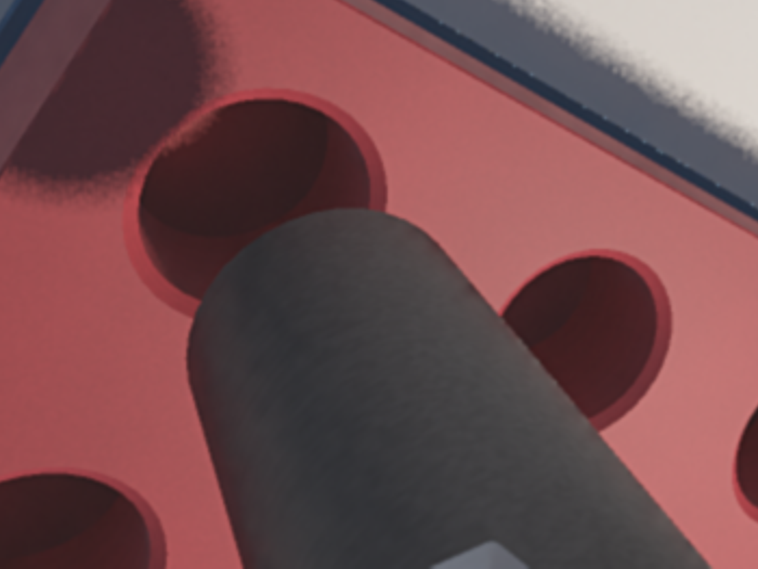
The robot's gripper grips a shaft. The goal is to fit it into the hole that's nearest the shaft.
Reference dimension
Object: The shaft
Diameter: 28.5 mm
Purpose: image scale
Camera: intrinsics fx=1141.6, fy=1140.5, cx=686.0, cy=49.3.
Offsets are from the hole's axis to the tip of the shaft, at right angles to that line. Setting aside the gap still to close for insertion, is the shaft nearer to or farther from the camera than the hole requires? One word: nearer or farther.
farther
